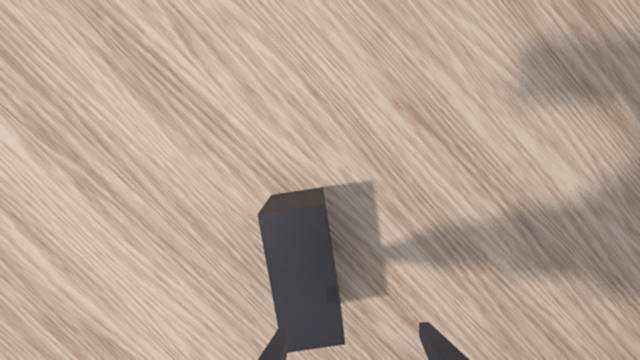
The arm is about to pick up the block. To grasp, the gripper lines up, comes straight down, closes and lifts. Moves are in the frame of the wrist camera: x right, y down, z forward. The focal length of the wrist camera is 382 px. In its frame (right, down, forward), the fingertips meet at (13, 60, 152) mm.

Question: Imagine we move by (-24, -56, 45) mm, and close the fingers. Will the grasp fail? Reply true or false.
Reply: true

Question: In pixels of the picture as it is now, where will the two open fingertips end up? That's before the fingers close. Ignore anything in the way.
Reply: (248, 189) and (348, 185)

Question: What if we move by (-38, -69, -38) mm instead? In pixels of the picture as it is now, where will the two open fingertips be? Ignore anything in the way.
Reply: (151, 155) and (325, 147)

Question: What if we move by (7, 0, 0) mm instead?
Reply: (305, 334) and (436, 329)

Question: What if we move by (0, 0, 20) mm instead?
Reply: (291, 316) and (407, 311)

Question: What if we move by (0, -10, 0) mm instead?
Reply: (288, 308) and (418, 303)

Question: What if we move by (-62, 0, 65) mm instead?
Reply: (187, 288) and (279, 284)

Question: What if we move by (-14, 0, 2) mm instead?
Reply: (252, 332) and (381, 327)

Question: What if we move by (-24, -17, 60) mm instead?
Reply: (253, 260) and (346, 256)
